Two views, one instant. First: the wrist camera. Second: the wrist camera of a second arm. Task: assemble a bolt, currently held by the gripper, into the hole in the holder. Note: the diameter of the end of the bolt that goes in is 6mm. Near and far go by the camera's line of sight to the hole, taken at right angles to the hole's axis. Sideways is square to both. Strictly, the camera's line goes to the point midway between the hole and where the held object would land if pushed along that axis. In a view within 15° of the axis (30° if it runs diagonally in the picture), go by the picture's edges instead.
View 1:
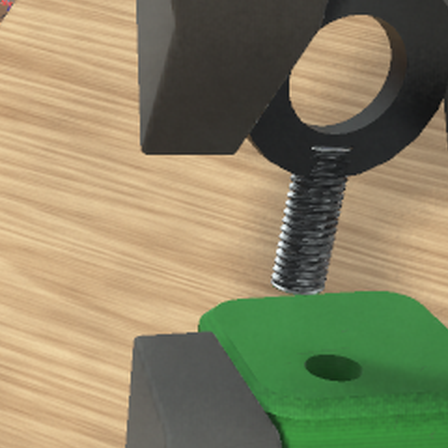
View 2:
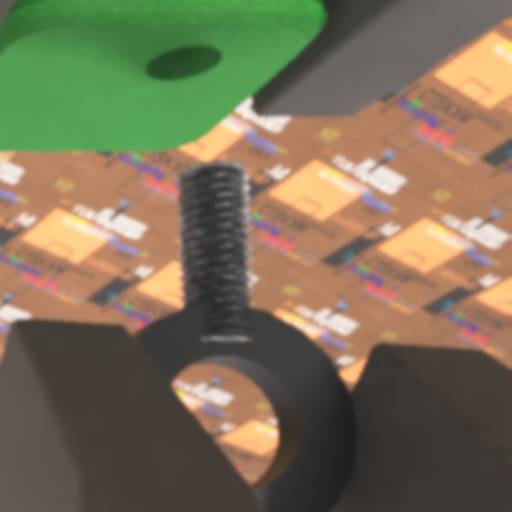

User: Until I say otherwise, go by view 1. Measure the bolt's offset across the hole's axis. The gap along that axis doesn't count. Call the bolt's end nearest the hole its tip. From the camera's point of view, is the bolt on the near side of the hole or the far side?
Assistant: The far side.
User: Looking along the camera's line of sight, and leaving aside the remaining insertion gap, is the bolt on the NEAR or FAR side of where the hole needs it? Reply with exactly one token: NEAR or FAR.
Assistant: FAR
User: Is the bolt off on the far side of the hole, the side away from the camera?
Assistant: Yes
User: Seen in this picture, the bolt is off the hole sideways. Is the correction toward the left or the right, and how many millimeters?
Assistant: Toward the right, 5 mm
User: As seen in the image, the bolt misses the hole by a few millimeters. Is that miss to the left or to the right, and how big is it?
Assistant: To the left, 5 mm
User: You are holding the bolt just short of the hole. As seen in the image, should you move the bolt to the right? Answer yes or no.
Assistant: Yes
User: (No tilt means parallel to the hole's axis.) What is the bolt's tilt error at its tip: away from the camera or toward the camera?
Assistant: The tip is off by 3.5° toward the camera.
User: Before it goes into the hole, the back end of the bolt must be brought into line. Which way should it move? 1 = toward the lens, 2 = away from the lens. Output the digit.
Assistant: 1
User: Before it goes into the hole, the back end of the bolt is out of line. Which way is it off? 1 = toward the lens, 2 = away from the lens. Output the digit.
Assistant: 2
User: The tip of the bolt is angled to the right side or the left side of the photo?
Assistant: It is angled to the left side.
